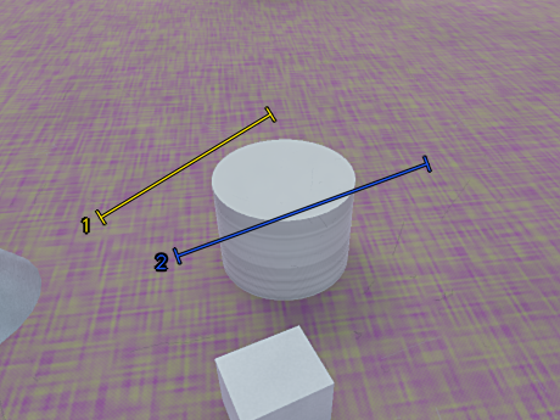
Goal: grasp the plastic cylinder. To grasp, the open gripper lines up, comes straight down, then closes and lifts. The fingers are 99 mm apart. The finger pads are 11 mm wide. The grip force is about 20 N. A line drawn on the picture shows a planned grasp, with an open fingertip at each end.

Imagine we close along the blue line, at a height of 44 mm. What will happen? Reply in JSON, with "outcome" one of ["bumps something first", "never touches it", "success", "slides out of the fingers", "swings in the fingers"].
{"outcome": "never touches it"}
